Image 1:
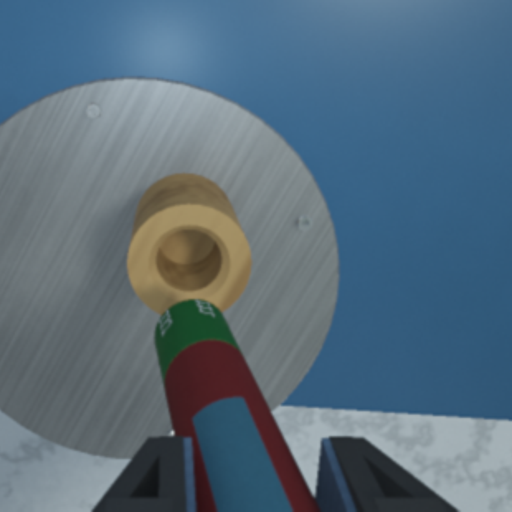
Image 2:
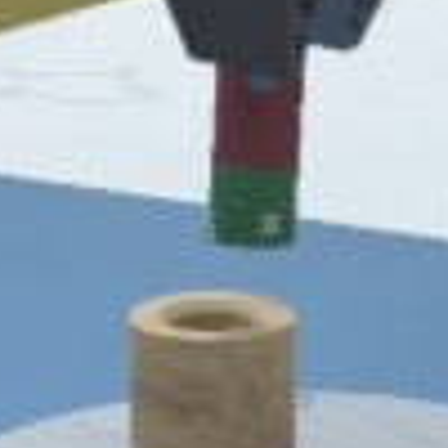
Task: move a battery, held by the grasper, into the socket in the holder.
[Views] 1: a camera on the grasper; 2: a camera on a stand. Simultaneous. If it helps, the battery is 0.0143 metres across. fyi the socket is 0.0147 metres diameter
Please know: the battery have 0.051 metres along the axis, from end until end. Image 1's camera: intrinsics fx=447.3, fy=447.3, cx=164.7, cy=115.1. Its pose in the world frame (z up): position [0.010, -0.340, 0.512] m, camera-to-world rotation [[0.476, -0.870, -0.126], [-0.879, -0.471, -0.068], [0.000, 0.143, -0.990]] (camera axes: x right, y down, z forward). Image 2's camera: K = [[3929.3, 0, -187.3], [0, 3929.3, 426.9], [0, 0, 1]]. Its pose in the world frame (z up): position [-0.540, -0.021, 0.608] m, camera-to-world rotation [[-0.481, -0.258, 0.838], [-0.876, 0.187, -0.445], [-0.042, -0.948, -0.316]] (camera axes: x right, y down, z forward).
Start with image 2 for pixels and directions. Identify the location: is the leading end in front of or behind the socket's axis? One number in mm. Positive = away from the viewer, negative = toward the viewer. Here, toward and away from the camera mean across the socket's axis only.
-3.8
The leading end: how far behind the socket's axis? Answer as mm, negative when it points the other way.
-3.8
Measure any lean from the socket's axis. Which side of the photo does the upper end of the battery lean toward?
The right.
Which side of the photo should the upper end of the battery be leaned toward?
The left.
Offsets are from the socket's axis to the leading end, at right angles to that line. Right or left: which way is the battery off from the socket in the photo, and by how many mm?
Right, 6.3 mm
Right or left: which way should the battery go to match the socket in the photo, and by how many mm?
Left, 6.3 mm
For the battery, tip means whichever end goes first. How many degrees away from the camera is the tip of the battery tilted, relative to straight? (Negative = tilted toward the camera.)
-8°
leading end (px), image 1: (190, 332)
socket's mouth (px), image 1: (189, 264)
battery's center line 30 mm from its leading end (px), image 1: (240, 476)
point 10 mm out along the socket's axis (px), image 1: (192, 288)
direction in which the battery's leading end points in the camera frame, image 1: [-0.16, -0.13, 0.98]
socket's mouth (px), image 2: (212, 315)
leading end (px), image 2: (250, 242)
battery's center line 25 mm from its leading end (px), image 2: (259, 88)
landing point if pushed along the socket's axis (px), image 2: (251, 321)
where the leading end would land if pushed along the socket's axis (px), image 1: (187, 295)
